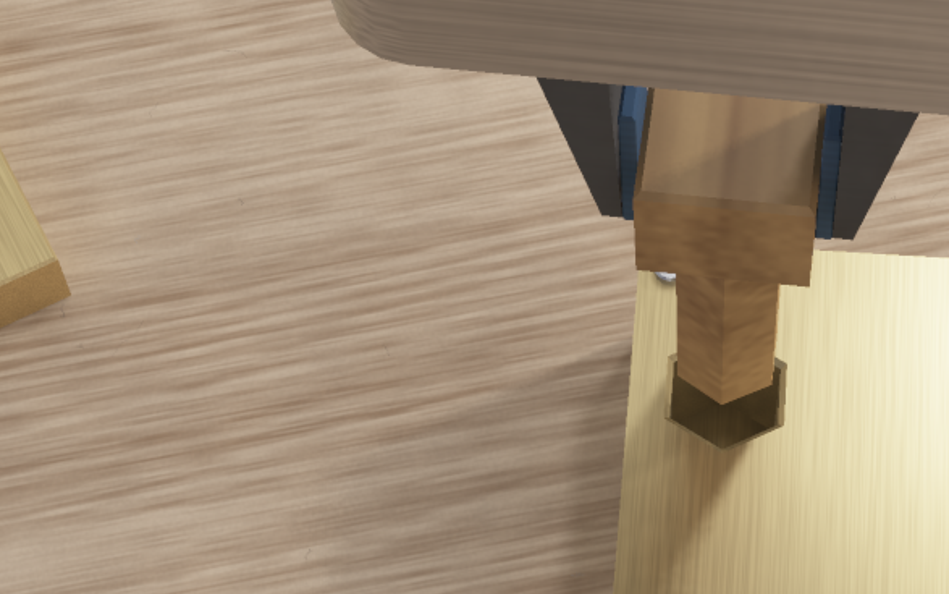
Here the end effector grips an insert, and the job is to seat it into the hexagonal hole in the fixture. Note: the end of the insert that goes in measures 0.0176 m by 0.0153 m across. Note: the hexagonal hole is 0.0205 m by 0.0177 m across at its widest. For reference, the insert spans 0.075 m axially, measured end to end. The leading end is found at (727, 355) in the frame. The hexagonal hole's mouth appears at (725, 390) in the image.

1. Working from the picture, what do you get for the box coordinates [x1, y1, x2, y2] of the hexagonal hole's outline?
[670, 338, 780, 443]
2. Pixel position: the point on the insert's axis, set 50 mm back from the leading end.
(731, 211)
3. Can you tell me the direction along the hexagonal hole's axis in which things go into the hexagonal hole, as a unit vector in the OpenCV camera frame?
[0.02, 0.48, 0.88]
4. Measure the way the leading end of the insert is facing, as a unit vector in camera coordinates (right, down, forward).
[0.04, 0.43, 0.90]
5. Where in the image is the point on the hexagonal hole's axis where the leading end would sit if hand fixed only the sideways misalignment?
(727, 365)
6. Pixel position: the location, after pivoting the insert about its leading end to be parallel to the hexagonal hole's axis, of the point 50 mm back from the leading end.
(739, 195)
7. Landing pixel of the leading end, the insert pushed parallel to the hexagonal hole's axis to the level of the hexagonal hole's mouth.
(725, 380)
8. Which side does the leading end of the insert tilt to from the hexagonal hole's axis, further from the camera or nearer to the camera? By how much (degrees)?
Further, 3 degrees
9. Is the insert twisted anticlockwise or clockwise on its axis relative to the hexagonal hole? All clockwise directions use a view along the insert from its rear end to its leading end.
Clockwise
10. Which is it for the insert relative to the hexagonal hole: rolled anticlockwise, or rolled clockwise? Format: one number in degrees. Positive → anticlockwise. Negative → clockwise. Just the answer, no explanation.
-3
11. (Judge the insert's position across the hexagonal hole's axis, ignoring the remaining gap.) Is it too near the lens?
No
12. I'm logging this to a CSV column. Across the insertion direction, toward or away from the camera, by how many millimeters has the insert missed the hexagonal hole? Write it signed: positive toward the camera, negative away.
-2
